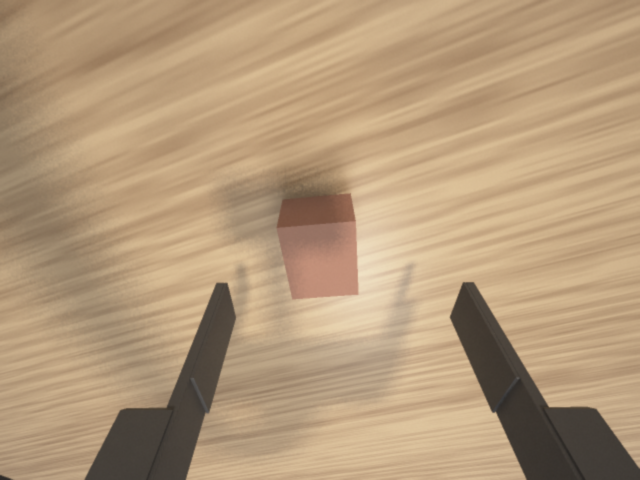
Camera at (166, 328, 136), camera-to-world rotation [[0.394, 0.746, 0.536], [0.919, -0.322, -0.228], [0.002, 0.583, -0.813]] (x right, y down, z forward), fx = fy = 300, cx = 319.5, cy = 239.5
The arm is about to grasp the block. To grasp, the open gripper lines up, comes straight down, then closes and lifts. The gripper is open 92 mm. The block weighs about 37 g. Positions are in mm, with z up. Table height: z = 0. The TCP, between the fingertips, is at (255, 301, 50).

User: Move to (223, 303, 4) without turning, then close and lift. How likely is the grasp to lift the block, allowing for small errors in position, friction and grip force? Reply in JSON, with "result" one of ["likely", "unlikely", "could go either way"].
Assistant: {"result": "could go either way"}

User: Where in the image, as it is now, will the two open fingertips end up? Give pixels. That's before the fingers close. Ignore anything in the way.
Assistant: (221, 184) and (415, 183)
